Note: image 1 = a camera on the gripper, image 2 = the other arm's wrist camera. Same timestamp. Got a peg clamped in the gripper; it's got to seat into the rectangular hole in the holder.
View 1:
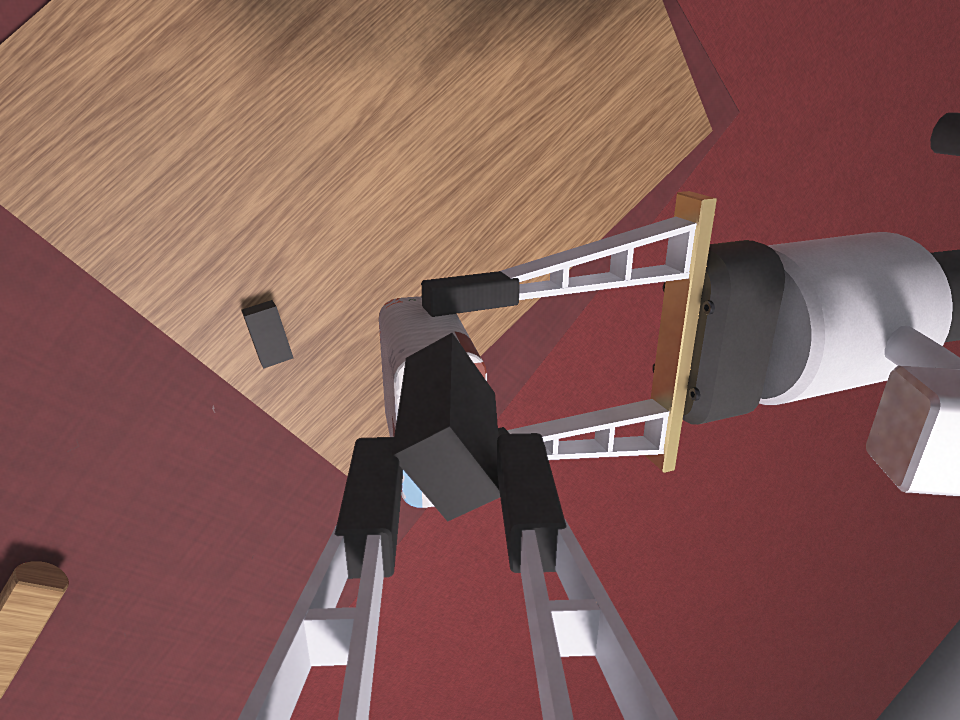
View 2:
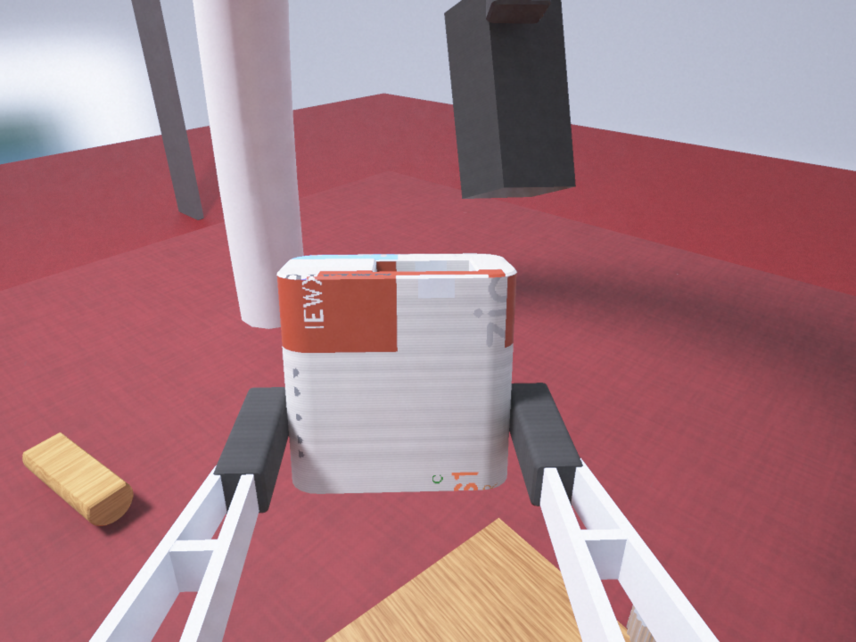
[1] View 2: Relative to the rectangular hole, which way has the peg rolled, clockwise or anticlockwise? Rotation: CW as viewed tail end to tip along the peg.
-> anticlockwise
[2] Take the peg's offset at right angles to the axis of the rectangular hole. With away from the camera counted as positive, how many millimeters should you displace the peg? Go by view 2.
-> -3.1 mm
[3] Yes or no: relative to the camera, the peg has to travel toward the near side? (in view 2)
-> Yes
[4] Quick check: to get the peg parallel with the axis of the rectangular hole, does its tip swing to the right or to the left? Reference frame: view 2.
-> left
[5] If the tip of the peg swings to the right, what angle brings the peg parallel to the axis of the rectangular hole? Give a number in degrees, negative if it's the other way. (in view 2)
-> -7
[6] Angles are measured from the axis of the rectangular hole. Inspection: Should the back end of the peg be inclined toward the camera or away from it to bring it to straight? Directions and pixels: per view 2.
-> The back end should be inclined 11° toward the camera.
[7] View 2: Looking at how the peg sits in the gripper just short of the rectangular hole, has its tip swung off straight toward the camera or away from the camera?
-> Its tip has swung 11° toward the camera.
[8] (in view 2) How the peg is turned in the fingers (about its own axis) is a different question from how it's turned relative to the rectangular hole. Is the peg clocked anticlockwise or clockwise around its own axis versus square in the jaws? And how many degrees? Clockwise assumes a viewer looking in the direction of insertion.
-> anticlockwise, 31 deg
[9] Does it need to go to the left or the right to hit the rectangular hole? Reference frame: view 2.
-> left
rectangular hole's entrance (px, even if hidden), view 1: (444, 416)
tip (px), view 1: (451, 375)
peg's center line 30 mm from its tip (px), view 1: (449, 452)
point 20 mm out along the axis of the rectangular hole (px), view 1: (458, 455)
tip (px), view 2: (518, 192)
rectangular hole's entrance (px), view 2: (424, 264)
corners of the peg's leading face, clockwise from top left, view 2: (462, 198), (503, 187), (575, 186), (531, 197)
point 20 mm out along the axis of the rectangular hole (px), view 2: (424, 167)
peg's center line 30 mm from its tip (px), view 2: (505, 44)
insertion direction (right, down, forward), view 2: [0.00, 0.96, 0.29]
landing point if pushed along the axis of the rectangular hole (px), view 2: (515, 262)
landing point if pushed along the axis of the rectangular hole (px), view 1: (440, 351)
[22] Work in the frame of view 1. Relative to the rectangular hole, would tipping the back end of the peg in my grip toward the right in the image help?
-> Yes
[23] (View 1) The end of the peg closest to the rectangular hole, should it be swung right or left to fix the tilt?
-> It should be swung left.
